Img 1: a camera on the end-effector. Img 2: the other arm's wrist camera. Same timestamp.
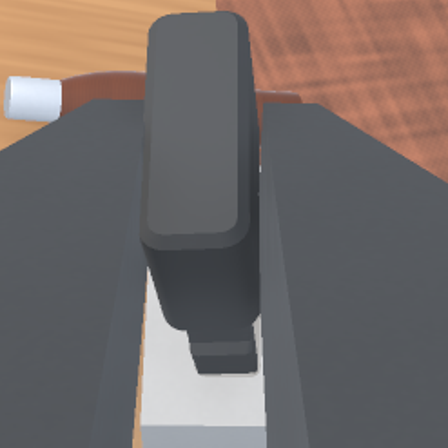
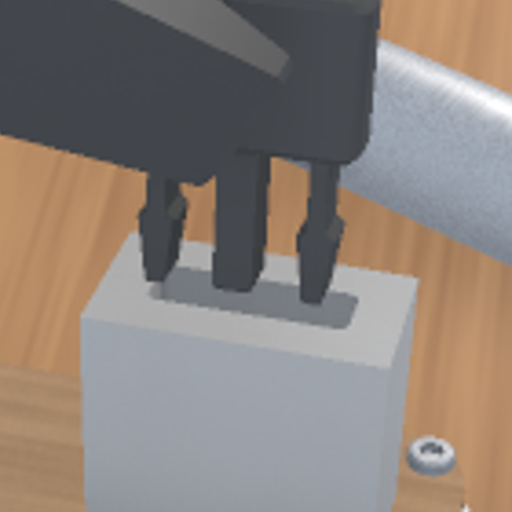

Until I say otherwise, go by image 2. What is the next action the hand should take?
Swing the gripped buckle's tail end 7° closer to the camera, pivoting on its tip. Shift the gripped buckle 0.0018 m right. Then guide it straight in.
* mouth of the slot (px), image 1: (228,286)
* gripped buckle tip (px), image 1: (227,292)
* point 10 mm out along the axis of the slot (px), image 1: (230,244)
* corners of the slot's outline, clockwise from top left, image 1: (198,203), (258,204), (260,377), (194,376)
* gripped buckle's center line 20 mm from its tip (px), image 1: (211,205)
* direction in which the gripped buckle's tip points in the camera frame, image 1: [0.08, 0.53, 0.84]
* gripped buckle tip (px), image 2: (238,280)
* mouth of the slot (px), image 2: (253,296)
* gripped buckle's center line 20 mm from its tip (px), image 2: (246,117)
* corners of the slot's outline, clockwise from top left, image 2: (163,263), (360,295), (347,331), (144,297)
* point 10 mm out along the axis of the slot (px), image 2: (256,221)
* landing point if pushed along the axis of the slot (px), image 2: (237,293)
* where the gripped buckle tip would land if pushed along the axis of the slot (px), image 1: (227,299)
